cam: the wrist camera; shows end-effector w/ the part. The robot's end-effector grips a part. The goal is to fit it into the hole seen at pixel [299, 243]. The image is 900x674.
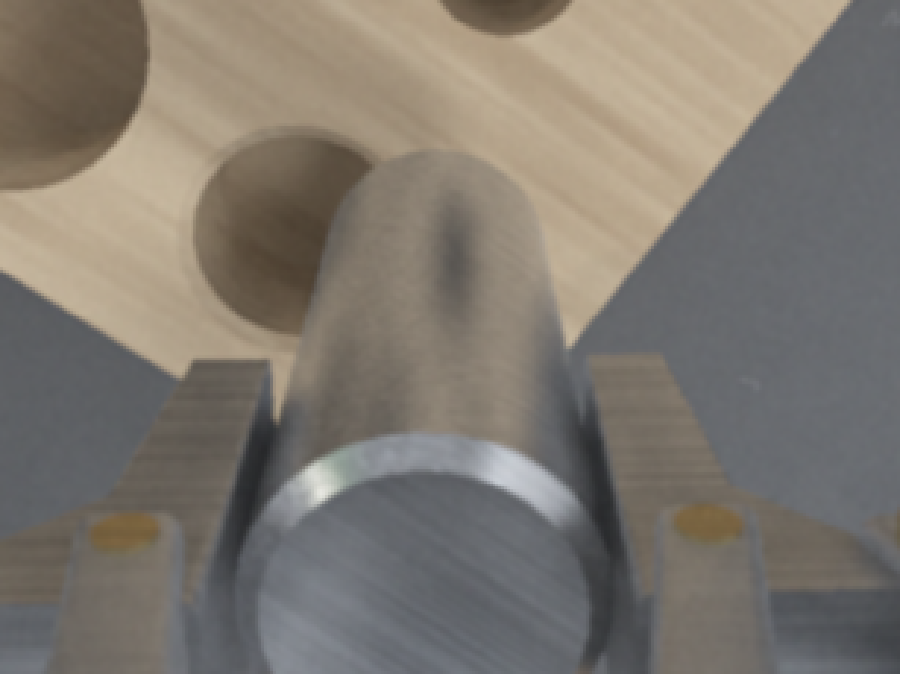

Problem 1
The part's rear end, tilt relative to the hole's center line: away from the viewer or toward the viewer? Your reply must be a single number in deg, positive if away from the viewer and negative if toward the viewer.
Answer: -1
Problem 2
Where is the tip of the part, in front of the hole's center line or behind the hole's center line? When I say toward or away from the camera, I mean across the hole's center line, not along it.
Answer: in front
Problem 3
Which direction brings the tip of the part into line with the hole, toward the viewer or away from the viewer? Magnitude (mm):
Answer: away, 9 mm
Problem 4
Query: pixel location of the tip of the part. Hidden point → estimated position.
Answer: [437, 250]
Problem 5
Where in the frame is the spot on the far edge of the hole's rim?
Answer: [283, 340]
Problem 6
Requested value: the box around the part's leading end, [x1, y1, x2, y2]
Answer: [344, 161, 529, 336]
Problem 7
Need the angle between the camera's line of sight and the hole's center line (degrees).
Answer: 20°
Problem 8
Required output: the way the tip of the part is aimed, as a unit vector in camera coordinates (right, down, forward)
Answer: [-0.03, -0.33, 0.94]
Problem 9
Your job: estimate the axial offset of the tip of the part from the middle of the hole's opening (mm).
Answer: 19 mm
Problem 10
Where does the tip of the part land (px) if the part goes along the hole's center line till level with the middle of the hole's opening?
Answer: [438, 206]
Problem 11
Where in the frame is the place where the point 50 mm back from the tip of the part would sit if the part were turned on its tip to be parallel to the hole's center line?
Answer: [431, 422]
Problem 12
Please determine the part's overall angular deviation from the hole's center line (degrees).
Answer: 1°
